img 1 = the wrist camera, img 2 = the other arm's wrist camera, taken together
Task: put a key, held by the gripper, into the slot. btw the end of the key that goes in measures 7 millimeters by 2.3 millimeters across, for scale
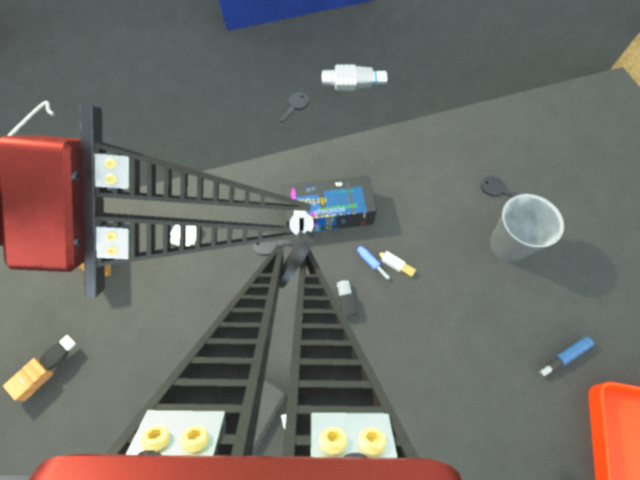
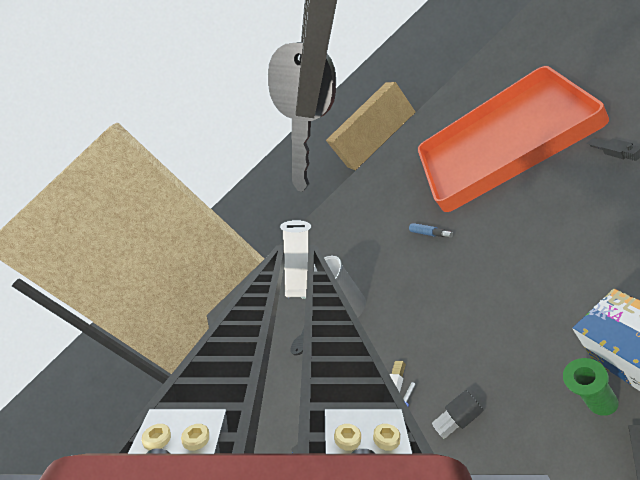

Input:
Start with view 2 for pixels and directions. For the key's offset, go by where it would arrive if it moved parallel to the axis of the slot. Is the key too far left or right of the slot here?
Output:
right
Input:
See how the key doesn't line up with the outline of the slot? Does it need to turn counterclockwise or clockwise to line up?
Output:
counterclockwise
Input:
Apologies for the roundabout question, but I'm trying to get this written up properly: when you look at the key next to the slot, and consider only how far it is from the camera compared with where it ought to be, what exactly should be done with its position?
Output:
Move it farther from the camera
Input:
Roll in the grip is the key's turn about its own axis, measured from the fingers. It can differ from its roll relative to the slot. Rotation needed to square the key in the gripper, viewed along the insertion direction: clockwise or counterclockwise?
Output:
Counterclockwise
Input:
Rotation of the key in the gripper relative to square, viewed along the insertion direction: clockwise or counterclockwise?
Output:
Clockwise
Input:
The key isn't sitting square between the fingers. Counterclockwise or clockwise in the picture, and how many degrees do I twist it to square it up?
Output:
Counterclockwise, 32°
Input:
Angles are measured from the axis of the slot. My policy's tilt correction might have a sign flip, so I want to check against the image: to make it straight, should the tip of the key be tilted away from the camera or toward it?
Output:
The tip should be tilted toward the camera.
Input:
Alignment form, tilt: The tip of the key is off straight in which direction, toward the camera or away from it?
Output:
The tip is off straight by 5° away from the camera.
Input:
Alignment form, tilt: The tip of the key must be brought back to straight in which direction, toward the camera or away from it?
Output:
The tip must be brought back 5° toward the camera.
